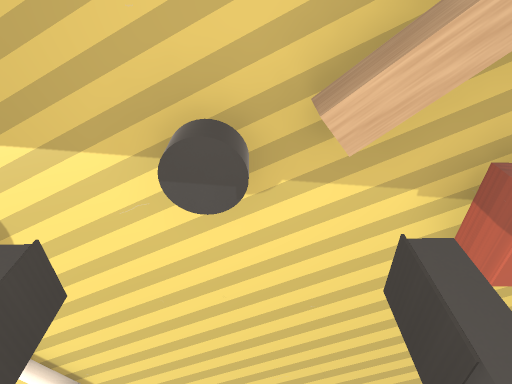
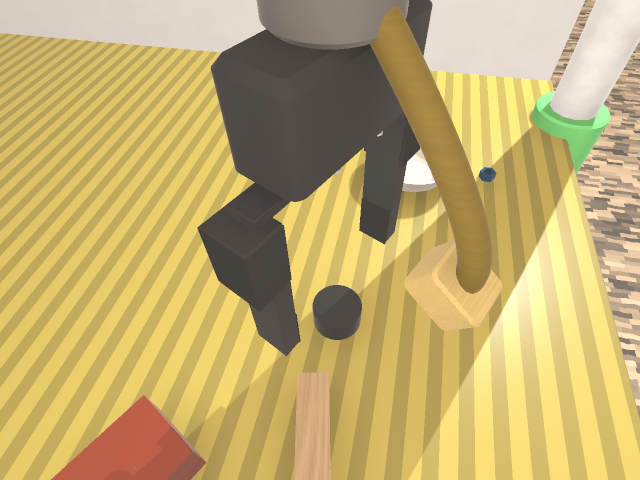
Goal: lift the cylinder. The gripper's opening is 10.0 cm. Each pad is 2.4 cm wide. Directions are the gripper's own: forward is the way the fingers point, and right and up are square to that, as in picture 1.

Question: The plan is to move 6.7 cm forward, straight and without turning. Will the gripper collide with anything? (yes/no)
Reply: yes
